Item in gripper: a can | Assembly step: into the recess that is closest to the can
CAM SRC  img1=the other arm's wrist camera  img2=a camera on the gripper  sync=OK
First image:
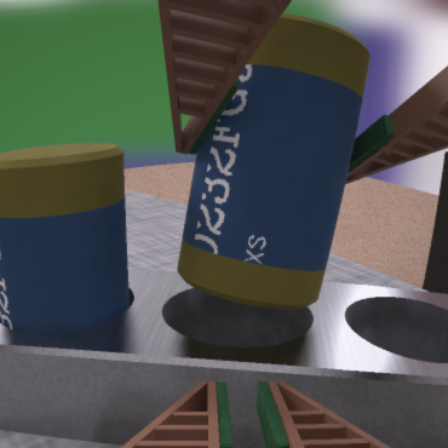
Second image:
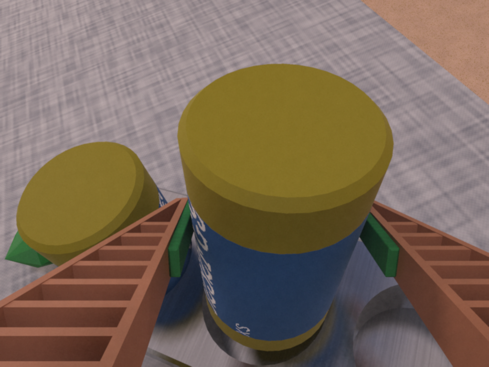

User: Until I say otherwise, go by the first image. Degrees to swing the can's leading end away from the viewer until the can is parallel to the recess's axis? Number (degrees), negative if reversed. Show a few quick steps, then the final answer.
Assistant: If it were straight, the can would be seen about 68° from end-on
It's seen about 77° from end-on
Its back end leans 77 - 68 = 9° away from the viewer, so its leading end points toward the viewer
Answer: +9
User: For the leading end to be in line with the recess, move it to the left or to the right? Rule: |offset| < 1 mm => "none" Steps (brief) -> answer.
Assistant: Leading end at (247, 287), recess at (237, 311)
Gap along the axis ≈ 8.0 mm
Pushed straight in, it lands at (245, 310)
Its miss has a component of 7.7 px to the right
Scale that way ≈ 3.11 px/mm
Offset = 7.7 / 3.11 = 2.5 mm
Answer: Left
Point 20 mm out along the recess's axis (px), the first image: (240, 251)
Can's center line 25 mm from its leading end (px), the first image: (262, 209)
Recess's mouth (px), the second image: (263, 296)
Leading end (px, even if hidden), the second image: (267, 288)
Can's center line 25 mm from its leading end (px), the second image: (271, 254)
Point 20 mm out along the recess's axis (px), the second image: (254, 277)
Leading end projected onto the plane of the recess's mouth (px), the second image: (270, 296)
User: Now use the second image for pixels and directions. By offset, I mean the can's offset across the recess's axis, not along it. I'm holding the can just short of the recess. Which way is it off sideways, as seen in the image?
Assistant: Right.
